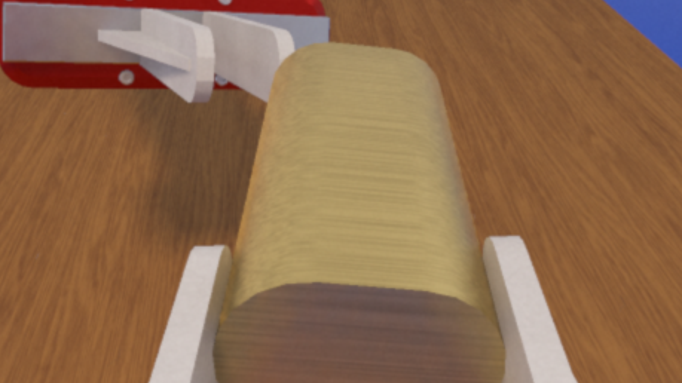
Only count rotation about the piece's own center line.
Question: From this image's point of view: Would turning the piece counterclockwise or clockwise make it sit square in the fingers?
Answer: counterclockwise
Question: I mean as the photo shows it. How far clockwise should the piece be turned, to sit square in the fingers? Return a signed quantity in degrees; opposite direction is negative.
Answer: -8
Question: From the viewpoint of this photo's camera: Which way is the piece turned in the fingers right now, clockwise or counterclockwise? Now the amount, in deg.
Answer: clockwise, 8°
